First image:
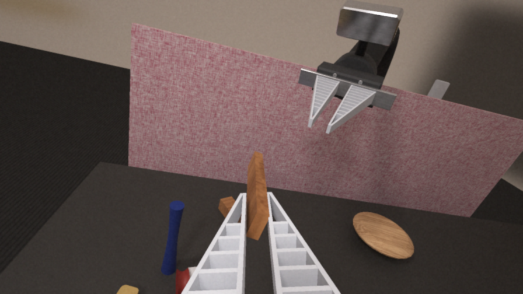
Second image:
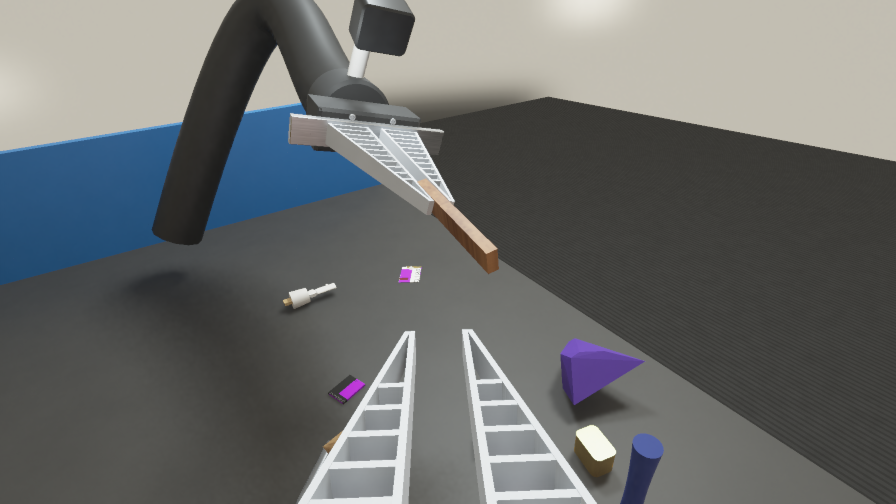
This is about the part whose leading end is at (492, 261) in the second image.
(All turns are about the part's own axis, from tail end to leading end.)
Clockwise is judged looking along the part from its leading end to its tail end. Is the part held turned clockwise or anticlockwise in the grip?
Anticlockwise
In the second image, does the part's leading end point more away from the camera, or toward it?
Toward
